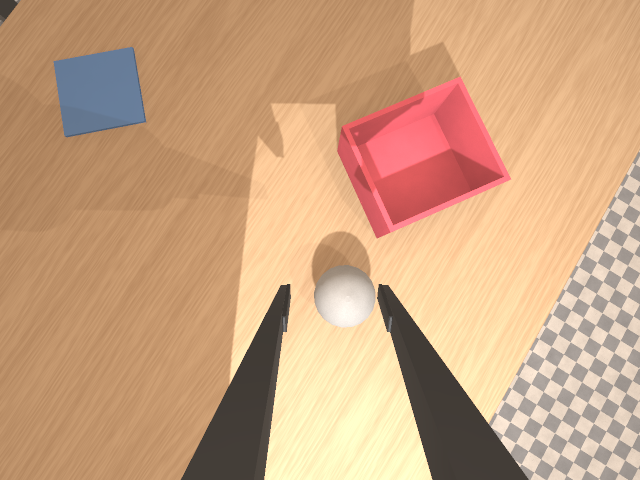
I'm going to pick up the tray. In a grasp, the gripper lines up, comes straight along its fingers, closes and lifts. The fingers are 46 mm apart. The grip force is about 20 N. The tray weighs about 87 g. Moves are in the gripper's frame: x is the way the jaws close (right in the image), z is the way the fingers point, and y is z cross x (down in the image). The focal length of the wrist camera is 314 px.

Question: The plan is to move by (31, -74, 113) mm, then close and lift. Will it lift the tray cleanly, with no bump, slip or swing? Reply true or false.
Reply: false

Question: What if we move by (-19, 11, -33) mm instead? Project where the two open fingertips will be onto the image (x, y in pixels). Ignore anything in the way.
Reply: (242, 354) and (345, 354)

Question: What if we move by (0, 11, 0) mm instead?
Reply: (291, 307) and (375, 307)

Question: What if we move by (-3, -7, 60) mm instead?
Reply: (292, 233) and (359, 233)

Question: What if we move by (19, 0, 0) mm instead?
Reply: (327, 290) and (413, 291)

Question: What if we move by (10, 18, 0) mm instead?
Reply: (309, 318) and (392, 318)

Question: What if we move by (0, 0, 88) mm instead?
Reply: (298, 226) and (357, 226)

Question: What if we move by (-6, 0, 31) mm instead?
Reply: (284, 262) and (359, 262)

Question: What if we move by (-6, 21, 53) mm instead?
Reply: (288, 272) and (353, 272)
